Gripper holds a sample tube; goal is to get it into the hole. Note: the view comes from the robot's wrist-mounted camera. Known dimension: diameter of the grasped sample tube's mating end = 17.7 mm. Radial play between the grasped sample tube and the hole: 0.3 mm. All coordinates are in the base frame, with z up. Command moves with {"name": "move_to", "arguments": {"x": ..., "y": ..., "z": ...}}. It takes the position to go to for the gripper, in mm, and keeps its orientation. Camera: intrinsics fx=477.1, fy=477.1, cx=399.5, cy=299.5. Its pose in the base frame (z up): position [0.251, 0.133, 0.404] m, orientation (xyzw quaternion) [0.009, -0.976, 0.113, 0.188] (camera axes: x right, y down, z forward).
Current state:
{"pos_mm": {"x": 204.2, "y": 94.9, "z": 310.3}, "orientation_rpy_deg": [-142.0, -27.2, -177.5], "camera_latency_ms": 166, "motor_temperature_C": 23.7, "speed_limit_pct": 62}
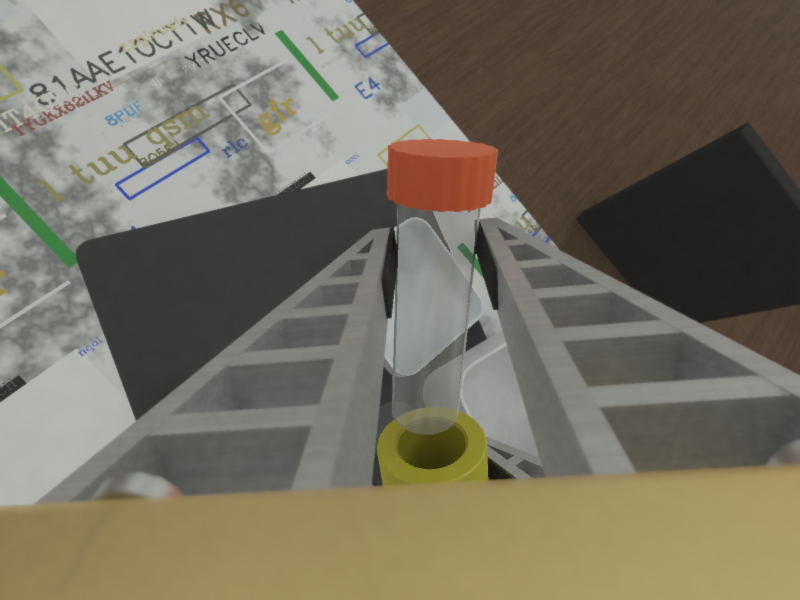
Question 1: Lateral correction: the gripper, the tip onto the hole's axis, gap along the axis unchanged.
{"name": "move_to", "arguments": {"x": 204.3, "y": 96.9, "z": 313.1}}
